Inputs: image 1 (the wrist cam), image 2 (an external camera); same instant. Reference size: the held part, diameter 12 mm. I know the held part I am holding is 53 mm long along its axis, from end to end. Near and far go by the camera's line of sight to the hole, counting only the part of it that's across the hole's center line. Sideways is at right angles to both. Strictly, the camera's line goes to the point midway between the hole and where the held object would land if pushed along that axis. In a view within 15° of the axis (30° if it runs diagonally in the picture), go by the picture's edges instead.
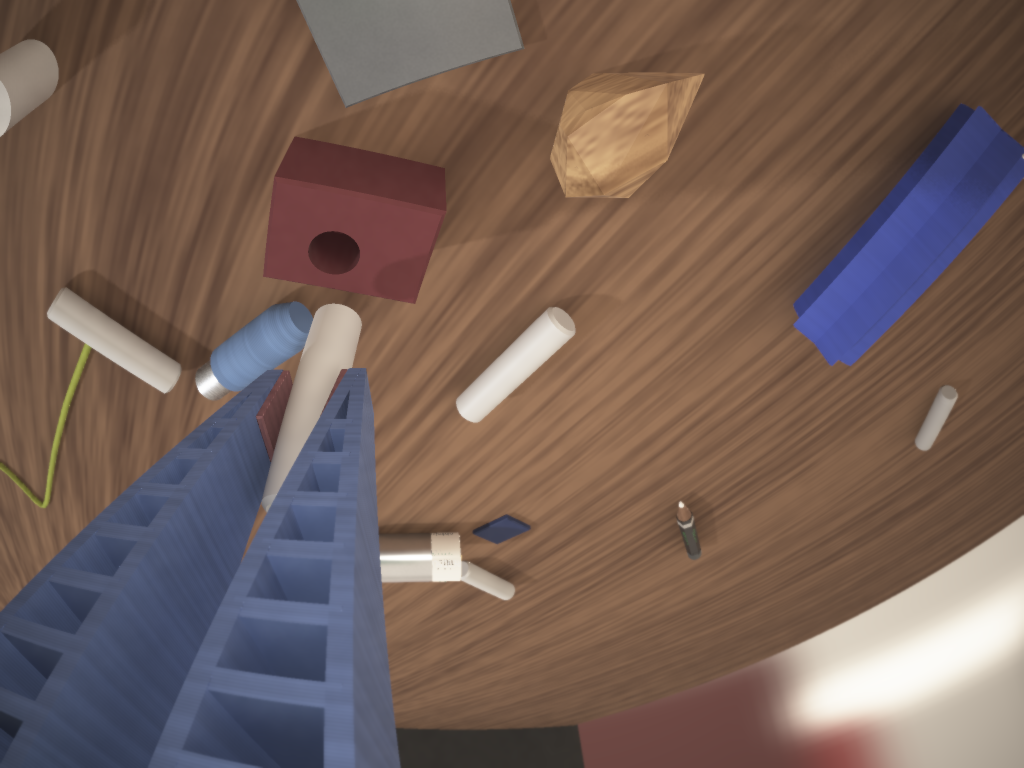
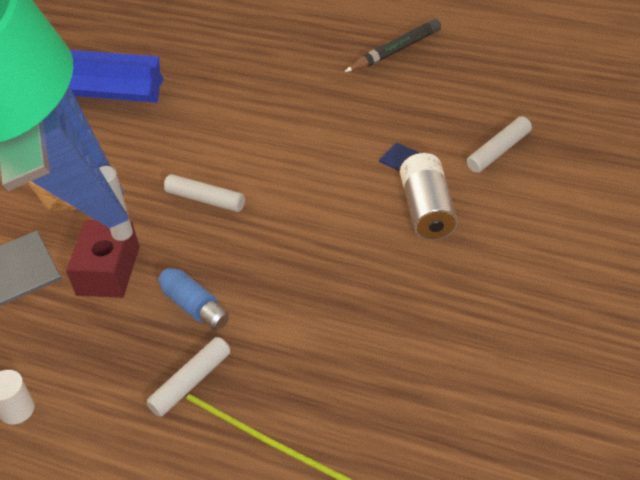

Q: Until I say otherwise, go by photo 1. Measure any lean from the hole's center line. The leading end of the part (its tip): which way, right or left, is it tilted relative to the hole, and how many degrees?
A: Right, 5°
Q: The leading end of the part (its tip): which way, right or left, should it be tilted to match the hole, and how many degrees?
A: Left, 5°
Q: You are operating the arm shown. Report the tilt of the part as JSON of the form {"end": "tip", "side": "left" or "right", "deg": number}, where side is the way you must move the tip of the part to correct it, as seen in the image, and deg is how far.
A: {"end": "tip", "side": "left", "deg": 5}
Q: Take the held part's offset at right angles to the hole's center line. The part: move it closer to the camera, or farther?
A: Closer
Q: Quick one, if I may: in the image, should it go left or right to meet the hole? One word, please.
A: left
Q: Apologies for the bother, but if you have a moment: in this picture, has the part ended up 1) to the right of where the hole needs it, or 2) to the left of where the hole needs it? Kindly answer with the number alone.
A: 1
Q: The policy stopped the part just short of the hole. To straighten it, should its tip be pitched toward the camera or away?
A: Its tip should be pitched away from the camera.
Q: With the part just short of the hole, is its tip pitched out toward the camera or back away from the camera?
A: Out toward the camera
